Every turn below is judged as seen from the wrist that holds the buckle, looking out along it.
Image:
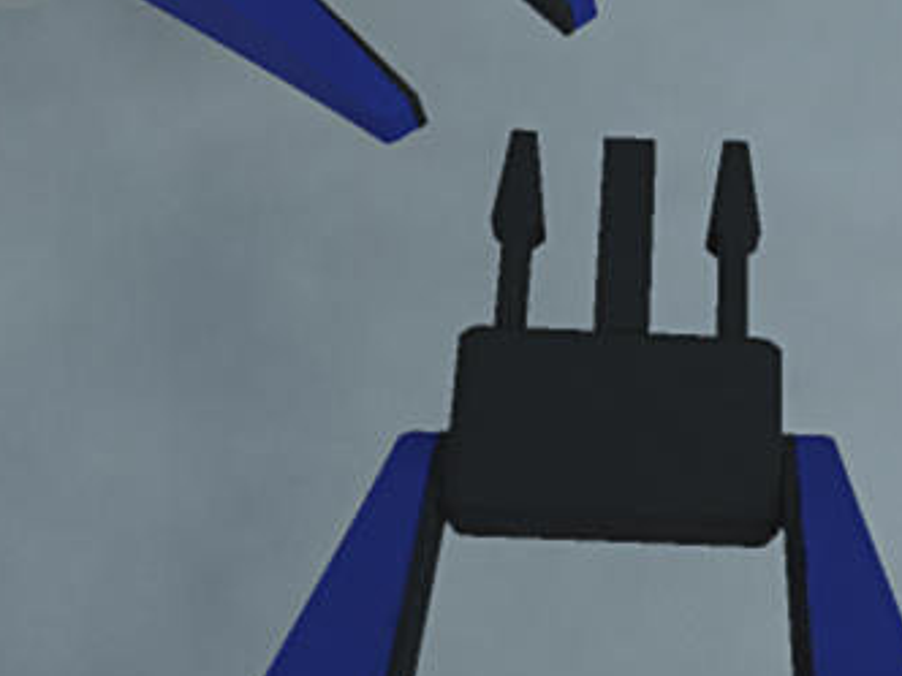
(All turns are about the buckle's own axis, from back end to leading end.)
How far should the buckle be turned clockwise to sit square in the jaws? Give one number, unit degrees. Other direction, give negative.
-4
